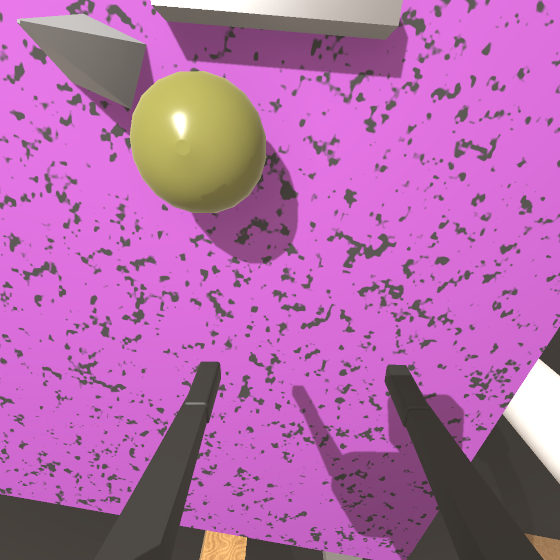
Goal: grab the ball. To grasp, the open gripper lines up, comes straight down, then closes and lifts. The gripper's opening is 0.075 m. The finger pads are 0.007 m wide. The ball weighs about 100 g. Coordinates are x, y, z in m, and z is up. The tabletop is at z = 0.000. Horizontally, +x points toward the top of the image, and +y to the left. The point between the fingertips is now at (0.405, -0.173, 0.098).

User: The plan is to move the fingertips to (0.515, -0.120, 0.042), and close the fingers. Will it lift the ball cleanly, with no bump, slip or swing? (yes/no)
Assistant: yes
